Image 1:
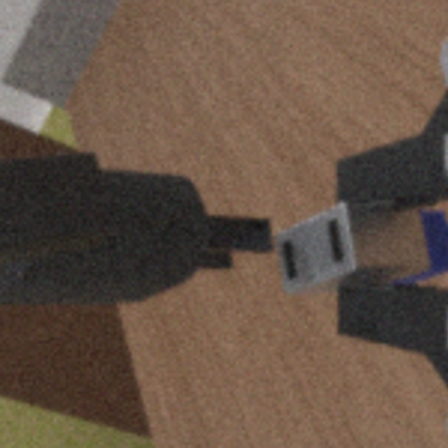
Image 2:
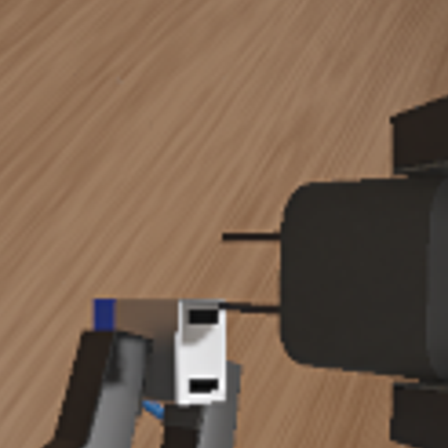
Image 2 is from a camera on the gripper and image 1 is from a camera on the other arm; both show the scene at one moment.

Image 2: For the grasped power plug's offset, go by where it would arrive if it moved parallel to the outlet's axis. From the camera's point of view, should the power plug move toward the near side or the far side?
Toward the near side.
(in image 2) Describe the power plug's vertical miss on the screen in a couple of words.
Too far up
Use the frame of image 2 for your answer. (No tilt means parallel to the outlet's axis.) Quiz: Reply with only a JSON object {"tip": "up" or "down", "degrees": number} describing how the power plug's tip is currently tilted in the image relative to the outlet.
{"tip": "up", "degrees": 2}
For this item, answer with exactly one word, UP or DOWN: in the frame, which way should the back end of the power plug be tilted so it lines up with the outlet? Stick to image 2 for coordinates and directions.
UP
